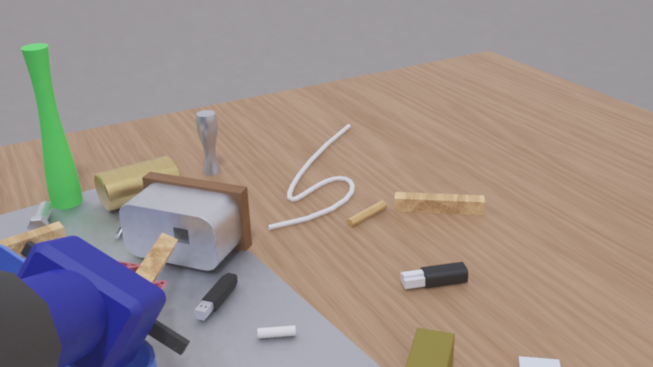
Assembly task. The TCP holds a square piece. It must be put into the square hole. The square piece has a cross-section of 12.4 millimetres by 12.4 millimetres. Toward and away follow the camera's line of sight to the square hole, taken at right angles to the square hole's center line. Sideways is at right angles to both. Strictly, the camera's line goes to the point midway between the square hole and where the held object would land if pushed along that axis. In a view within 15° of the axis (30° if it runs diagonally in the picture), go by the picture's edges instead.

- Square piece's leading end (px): (167, 243)
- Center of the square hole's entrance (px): (181, 235)
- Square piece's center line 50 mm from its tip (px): (147, 274)
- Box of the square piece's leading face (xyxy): [156, 232, 178, 253]
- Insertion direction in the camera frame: [0.36, -0.42, 0.83]
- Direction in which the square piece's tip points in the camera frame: [0.06, -0.34, 0.94]
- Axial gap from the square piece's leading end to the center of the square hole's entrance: 11.9 mm
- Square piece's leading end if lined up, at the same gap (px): (172, 243)
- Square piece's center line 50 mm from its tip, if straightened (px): (126, 279)
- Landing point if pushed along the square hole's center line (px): (175, 235)
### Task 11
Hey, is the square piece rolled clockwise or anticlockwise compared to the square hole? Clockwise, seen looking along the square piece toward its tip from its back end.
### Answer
Clockwise
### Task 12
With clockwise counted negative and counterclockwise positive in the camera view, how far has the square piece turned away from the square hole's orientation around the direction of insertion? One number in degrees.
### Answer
-26°
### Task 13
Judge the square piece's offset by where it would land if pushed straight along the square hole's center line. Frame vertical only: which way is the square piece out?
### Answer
Toward the top
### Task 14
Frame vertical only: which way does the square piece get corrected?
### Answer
Toward the bottom
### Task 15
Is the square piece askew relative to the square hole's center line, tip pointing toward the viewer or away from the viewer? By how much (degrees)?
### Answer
Away, 18°
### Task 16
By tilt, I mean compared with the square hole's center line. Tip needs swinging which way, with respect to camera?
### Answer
Toward the camera.
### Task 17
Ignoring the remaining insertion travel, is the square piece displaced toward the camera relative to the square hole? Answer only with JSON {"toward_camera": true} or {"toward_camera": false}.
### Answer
{"toward_camera": false}
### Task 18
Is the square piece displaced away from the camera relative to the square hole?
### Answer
Yes
